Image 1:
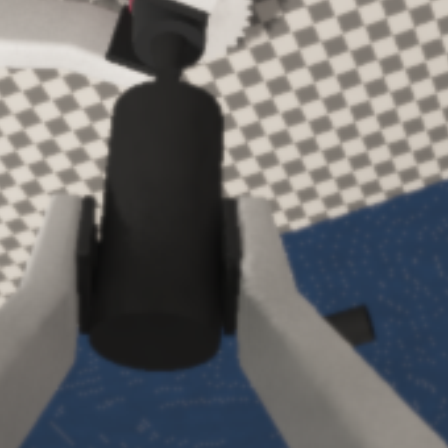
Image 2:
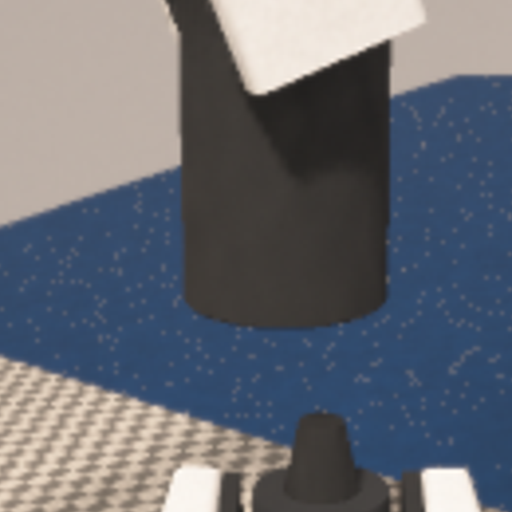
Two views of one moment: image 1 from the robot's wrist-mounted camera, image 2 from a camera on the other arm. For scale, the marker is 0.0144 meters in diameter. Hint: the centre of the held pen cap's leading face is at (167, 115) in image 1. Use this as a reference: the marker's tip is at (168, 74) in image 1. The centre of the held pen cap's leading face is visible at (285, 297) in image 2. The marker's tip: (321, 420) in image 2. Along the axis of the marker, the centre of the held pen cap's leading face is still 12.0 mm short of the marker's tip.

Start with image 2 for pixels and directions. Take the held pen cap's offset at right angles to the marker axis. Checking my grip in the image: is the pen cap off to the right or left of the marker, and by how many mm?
Left, 3 mm
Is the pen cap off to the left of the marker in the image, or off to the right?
It's off to the left.
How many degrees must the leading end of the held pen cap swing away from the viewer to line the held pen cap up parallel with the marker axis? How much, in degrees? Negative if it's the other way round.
-1
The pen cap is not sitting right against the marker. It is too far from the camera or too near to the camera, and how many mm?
Too near to the camera, by 1 mm.
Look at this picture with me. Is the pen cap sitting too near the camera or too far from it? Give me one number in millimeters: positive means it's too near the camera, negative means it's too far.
+1 mm
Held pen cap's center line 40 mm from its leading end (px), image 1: (154, 335)
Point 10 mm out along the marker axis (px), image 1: (167, 119)
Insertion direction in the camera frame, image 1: [0.05, -0.72, 0.69]
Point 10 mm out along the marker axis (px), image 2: (322, 316)
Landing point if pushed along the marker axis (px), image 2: (286, 424)
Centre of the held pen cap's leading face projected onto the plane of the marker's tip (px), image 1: (169, 61)
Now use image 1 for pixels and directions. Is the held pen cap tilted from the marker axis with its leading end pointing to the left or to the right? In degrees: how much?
Right, 1°
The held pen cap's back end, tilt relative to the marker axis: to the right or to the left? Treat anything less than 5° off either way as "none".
none
